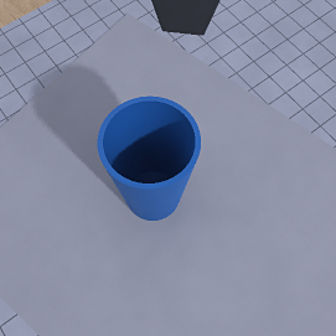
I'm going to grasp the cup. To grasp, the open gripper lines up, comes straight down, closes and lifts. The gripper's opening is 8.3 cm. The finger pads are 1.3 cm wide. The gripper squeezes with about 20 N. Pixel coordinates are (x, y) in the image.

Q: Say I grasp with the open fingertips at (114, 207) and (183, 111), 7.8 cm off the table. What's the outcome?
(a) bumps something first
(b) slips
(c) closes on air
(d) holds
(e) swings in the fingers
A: d
